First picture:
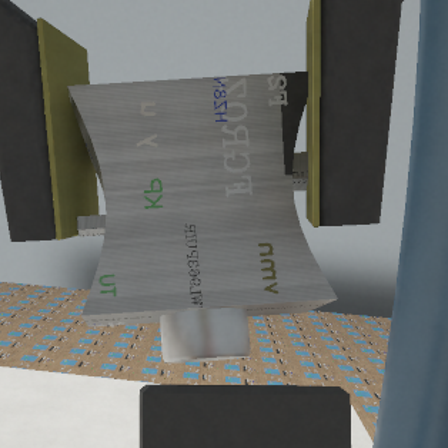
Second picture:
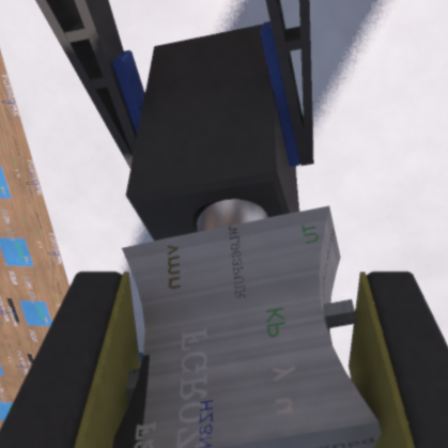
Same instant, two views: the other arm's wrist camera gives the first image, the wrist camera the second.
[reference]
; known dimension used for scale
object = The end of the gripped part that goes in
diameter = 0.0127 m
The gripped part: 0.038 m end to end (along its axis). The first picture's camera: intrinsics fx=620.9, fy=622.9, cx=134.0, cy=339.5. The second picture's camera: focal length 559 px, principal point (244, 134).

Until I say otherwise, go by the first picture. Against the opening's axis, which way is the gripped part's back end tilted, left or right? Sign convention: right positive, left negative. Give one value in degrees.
-4
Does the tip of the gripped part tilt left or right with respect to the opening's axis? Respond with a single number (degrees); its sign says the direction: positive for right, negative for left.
4
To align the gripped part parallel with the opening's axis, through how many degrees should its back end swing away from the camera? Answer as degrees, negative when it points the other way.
0
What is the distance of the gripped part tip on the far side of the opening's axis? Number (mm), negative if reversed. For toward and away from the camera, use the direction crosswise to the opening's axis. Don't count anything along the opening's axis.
-5.3
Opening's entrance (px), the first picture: (218, 385)
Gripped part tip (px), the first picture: (206, 359)
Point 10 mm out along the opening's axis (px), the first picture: (218, 320)
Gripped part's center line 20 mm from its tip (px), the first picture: (196, 224)
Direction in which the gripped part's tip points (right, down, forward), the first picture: [0.07, 0.99, -0.08]
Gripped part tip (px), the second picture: (232, 220)
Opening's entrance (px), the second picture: (227, 221)
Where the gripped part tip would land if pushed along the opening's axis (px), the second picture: (233, 204)
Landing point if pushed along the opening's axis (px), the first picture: (206, 385)
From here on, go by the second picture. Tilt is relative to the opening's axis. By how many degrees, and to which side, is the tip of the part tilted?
4° to the left
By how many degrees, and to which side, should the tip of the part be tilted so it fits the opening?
4° to the right
